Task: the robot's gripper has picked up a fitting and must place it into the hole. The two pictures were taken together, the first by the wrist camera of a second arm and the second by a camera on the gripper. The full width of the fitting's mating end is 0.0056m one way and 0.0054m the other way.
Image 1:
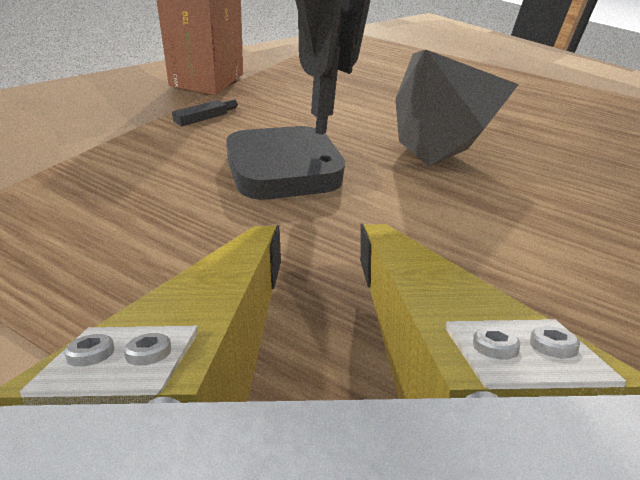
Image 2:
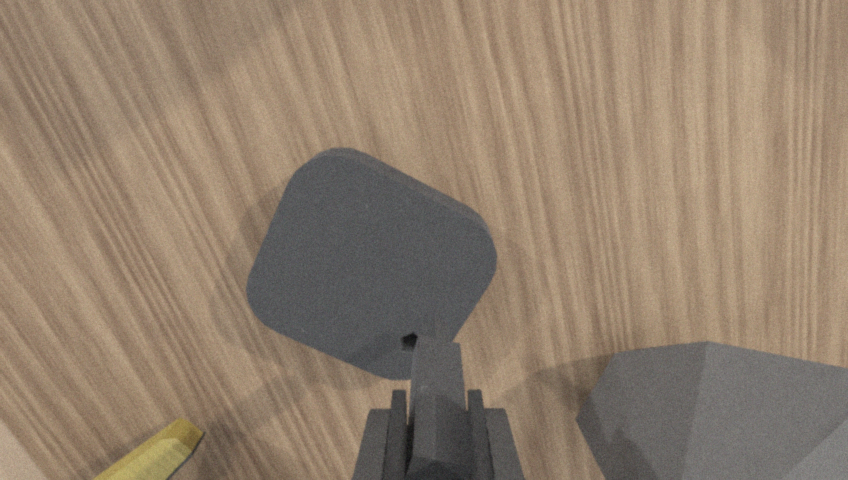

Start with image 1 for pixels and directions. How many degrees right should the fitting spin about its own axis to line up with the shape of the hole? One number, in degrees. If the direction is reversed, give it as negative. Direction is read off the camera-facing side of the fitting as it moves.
-14
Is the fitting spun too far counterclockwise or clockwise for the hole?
Counterclockwise
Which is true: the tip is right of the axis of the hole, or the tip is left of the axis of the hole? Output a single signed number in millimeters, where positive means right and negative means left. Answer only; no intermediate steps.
-3.8
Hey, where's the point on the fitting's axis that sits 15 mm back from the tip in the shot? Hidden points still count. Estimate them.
x=323, y=102
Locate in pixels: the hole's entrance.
x=325, y=158
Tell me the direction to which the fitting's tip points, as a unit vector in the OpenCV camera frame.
[-0.08, 0.77, 0.64]
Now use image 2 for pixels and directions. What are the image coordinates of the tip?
x=435, y=326
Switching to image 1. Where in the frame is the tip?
x=320, y=132
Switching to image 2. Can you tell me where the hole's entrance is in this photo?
x=411, y=344
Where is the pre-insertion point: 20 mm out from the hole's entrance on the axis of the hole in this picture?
x=407, y=398
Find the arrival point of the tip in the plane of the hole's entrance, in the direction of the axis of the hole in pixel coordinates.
x=435, y=308
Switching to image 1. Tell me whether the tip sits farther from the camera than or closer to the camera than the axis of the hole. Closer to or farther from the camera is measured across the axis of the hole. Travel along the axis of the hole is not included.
Farther
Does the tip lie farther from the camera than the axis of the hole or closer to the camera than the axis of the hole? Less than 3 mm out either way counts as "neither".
Farther
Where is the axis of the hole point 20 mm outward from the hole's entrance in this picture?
x=329, y=119
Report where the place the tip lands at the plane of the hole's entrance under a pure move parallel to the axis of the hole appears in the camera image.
x=319, y=146
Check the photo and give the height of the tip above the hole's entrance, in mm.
7.8
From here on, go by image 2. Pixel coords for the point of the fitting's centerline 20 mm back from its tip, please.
x=436, y=384
